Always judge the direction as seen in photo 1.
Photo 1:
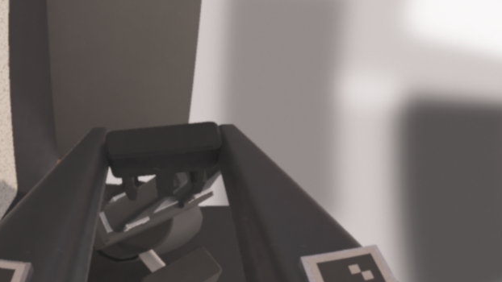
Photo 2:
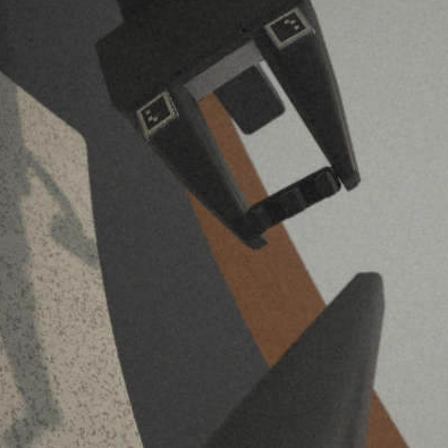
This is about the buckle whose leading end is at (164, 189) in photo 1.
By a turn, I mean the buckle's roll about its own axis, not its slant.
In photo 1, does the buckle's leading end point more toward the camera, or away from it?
away
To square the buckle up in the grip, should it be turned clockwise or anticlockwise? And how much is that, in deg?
clockwise, 5°
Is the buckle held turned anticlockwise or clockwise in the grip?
anticlockwise
